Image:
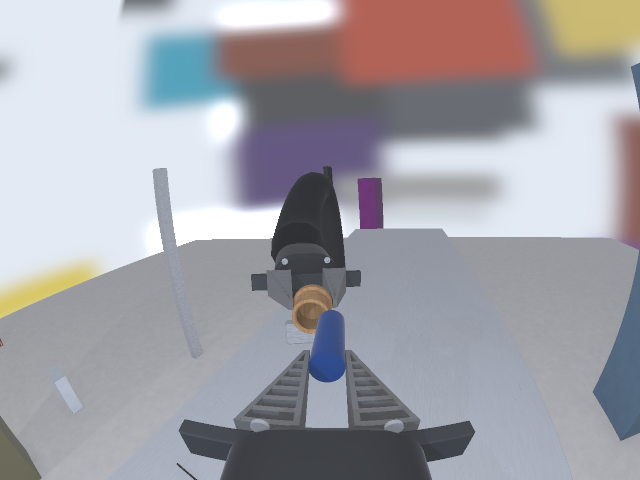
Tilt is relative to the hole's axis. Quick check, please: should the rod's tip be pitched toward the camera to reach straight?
Yes

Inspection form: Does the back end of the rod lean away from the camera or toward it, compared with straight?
The back end leans 3° toward the camera.

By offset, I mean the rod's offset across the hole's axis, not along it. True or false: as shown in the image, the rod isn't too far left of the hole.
True

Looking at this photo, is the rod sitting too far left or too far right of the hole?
It's sitting too far right.

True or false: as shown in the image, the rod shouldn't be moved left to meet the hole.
False

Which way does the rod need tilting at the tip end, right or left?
Left

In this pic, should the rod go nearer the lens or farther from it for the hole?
Nearer
